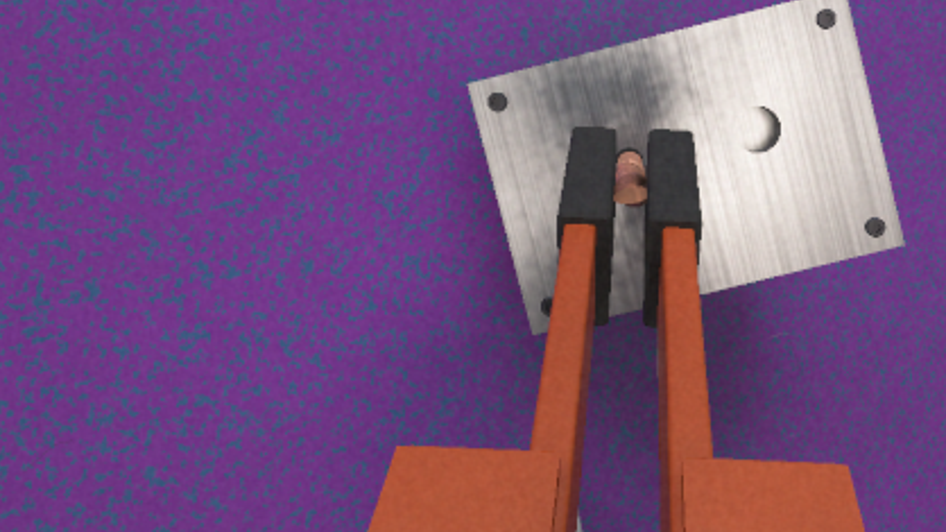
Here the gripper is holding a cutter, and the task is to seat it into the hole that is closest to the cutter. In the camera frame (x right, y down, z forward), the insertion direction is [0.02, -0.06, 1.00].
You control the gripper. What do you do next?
It's lined up and straight, so slide it straight in.

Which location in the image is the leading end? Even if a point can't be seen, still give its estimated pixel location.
(629,163)

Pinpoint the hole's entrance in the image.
(629,161)

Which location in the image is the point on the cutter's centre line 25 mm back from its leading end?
(630,174)

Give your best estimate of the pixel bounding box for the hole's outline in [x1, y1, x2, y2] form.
[615, 147, 642, 175]

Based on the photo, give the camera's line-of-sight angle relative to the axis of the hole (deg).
4.1

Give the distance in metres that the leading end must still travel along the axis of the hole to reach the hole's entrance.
Hard to tell from nearly end-on: roughly 0.0030 to 0.0220 m. A side view would help.

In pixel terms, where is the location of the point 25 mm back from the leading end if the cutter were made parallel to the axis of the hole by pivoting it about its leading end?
(629,173)

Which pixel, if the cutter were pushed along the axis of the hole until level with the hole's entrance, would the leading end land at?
(629,161)
